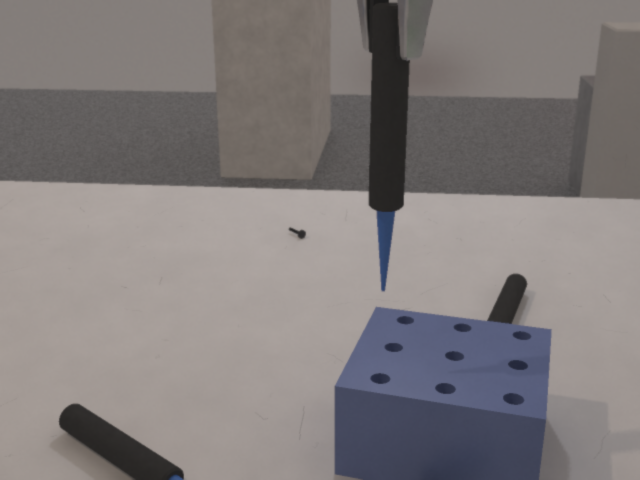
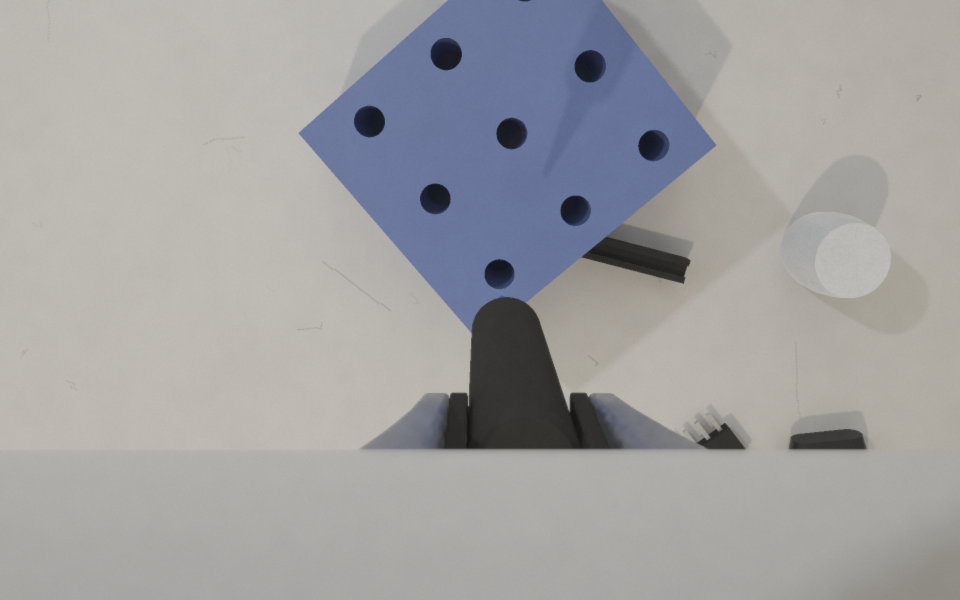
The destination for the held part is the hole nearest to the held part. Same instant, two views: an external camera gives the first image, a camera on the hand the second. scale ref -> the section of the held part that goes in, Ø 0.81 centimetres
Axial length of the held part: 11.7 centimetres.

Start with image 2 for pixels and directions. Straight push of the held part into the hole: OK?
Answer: Yes. It's lined up and straight, so guide it straight in.
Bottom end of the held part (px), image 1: (383,290)
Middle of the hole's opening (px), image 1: (380,378)
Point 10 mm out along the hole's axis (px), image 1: (380,358)
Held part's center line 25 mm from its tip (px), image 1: (385,235)
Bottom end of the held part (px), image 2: (501,298)
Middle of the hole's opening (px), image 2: (499,274)
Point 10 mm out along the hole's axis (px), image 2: (499,279)
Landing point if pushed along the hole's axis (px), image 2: (499,273)
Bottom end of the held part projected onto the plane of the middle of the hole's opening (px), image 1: (380,378)

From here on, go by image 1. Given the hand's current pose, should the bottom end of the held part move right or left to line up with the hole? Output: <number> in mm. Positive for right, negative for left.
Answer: -0.2
